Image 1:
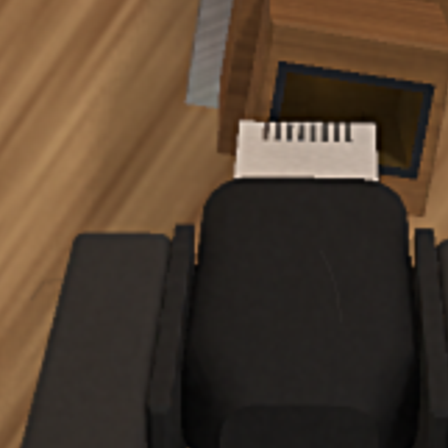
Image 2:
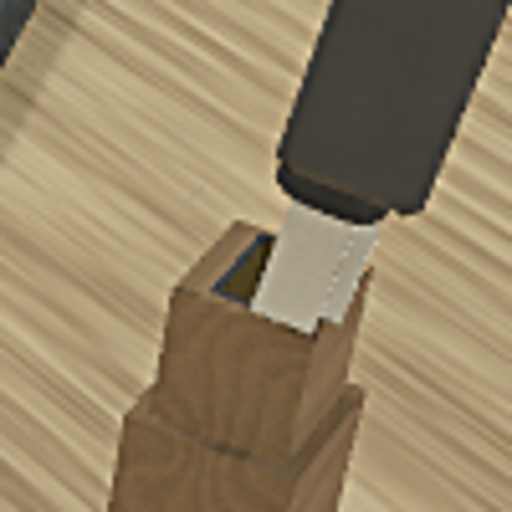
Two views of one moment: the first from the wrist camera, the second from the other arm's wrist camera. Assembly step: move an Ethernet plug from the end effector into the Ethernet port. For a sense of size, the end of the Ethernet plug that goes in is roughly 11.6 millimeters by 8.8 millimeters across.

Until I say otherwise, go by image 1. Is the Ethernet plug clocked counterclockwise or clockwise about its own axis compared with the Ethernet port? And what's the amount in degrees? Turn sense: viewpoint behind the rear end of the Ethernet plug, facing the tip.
Counterclockwise, 9°

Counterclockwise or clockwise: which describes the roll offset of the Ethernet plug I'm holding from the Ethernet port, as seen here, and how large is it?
Counterclockwise, 9°.

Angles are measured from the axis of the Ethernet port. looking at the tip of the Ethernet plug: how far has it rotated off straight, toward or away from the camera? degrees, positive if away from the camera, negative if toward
-7°

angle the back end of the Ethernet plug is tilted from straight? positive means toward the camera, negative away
-7°

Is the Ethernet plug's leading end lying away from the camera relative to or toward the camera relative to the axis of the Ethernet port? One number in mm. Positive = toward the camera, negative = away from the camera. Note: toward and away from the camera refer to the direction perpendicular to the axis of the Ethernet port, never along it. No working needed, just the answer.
-2.3

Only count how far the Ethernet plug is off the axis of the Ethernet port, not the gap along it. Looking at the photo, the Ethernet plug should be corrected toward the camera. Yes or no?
Yes

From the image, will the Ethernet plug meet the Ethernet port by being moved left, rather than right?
No

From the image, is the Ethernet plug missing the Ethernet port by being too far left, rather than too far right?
Yes

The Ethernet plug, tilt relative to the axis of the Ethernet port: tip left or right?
Right

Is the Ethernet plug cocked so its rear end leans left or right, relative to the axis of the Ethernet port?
Left

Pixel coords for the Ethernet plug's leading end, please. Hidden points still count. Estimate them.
(306, 156)

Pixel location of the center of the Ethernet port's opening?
(348, 120)

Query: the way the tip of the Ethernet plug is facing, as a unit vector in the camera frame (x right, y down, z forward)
[-0.03, -0.34, 0.94]

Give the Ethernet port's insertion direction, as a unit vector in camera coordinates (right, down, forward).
[-0.08, -0.21, 0.97]

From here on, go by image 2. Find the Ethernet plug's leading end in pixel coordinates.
(294, 293)

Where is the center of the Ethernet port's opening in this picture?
(274, 275)

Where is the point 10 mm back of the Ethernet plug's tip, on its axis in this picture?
(325, 214)

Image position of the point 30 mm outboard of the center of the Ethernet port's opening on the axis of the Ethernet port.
(330, 11)

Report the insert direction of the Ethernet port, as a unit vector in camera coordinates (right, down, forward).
[-0.10, 0.76, 0.65]

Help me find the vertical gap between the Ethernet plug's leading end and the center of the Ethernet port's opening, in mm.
0.9 mm

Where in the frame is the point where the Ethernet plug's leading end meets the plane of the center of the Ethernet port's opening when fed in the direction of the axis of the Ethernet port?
(293, 300)

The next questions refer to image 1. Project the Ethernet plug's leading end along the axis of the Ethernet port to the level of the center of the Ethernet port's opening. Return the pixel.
(306, 152)
